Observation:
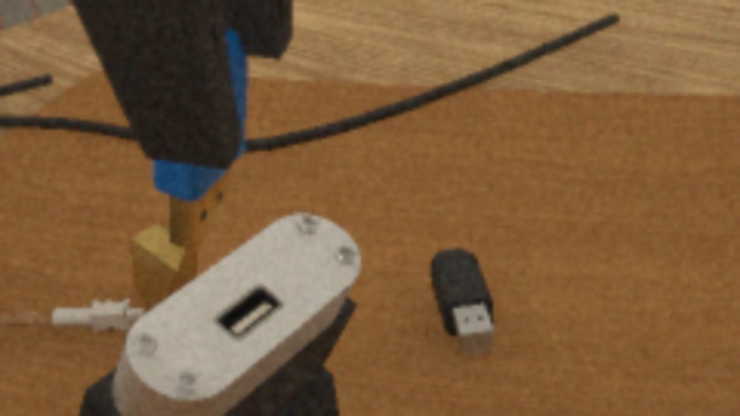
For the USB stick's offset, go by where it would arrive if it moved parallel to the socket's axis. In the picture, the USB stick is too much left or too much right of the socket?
Too much left

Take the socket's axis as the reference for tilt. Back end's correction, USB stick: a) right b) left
a

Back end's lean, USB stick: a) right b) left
b

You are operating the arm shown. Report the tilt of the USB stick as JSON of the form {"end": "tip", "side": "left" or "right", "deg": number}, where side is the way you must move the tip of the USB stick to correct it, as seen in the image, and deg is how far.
{"end": "tip", "side": "left", "deg": 15}

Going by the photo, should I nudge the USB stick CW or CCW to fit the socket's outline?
Nudge it 13° CW.

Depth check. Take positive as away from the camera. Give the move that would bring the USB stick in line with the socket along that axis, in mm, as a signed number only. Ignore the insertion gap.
+5.7

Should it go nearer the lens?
No

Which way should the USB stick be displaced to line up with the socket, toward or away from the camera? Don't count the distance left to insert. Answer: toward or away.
away

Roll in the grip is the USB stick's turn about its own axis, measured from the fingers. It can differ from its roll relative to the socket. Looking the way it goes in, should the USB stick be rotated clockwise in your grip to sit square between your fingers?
No

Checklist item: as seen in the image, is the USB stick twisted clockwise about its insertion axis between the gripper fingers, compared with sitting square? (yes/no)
Yes

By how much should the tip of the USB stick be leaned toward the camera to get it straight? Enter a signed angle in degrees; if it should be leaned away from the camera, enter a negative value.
-7°
